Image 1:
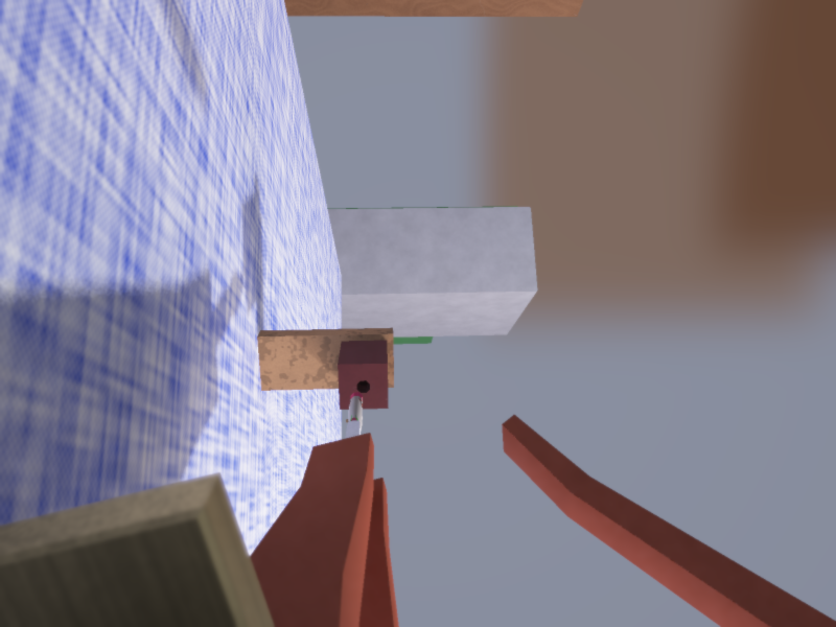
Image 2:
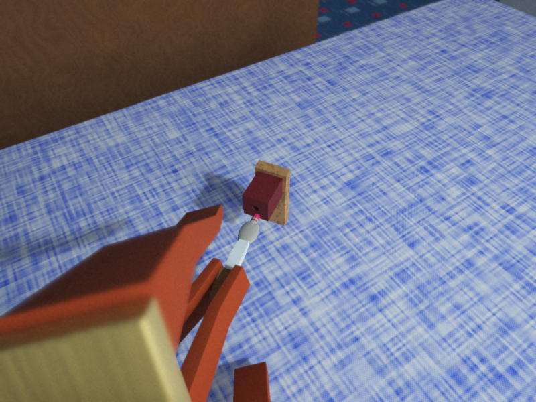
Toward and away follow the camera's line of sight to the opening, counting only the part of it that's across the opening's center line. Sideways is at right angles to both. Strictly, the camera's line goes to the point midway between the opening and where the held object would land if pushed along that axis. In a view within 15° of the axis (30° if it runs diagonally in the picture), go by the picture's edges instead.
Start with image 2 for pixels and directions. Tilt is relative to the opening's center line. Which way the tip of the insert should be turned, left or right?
It should be turned to the right.
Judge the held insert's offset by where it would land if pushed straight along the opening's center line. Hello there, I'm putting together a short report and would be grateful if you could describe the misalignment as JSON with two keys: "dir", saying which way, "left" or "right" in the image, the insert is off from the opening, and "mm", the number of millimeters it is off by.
{"dir": "right", "mm": 3}
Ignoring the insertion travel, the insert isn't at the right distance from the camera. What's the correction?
Bring it closer to the camera.
